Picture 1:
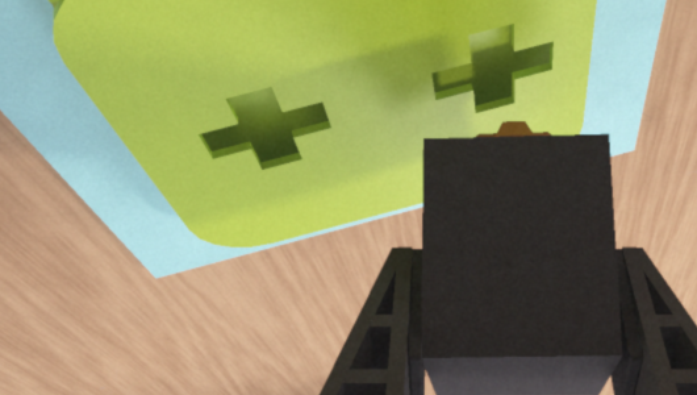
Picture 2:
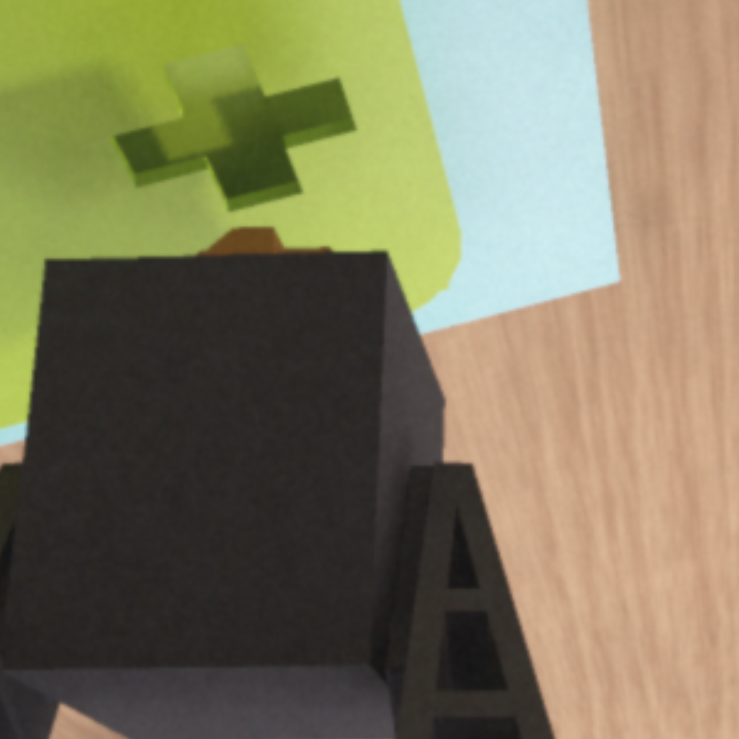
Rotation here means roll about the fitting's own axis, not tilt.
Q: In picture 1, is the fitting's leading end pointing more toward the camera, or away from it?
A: away
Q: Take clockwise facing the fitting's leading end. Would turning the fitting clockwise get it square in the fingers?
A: no
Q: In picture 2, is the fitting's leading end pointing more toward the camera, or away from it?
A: away
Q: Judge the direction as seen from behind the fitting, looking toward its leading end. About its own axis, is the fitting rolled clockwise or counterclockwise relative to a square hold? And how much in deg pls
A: 3° counterclockwise
